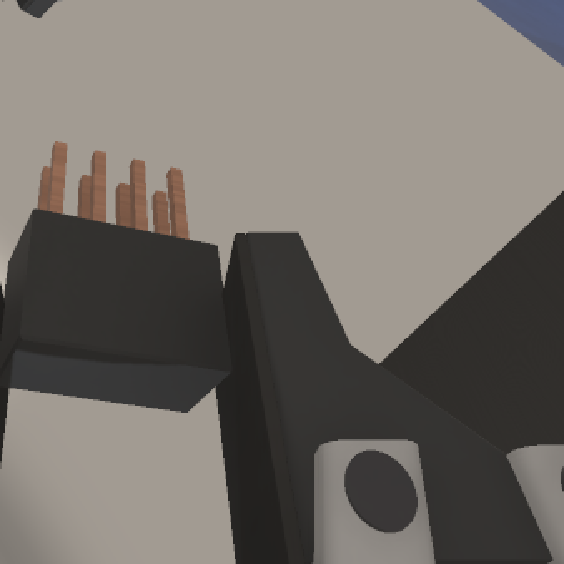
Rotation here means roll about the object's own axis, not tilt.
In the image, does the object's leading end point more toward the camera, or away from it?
Away
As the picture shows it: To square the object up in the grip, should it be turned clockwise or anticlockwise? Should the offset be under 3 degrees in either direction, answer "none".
Anticlockwise
